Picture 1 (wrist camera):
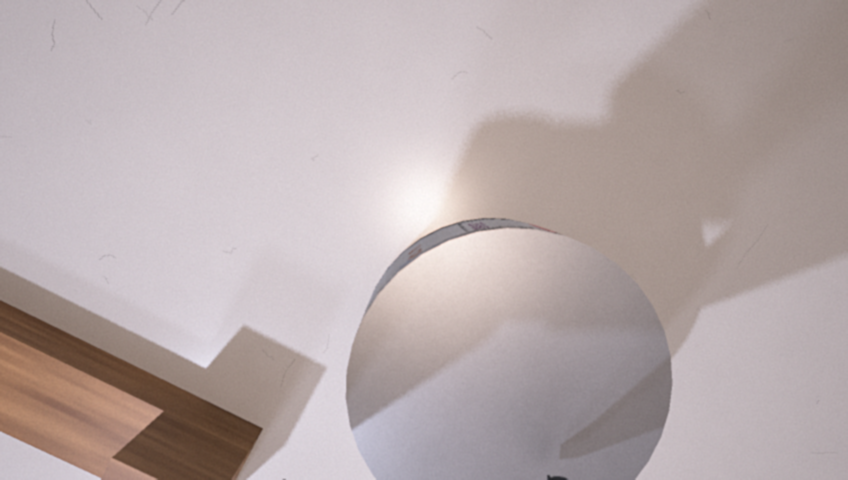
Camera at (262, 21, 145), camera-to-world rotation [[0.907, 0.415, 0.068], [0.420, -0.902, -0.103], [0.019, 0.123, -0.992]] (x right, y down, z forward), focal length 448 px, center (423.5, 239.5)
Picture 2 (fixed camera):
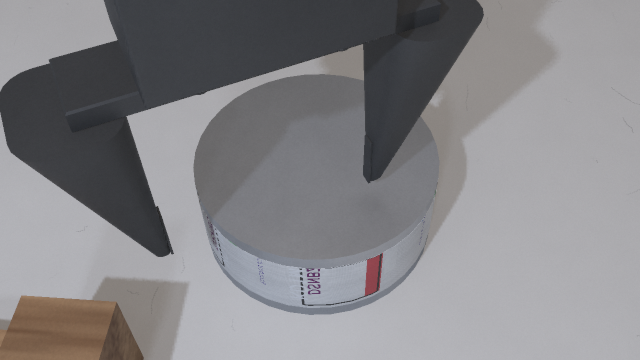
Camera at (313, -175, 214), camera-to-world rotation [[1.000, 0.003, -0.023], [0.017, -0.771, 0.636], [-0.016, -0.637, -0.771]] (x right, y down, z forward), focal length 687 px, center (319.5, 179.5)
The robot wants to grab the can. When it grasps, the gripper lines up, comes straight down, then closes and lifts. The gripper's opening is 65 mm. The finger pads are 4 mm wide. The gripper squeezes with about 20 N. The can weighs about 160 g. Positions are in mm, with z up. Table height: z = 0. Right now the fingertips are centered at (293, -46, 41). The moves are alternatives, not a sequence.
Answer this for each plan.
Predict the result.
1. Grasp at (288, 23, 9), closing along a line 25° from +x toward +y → It slips out as the fingers close.
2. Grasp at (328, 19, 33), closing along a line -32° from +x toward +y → A finger catches its edge, and pushes it aside.
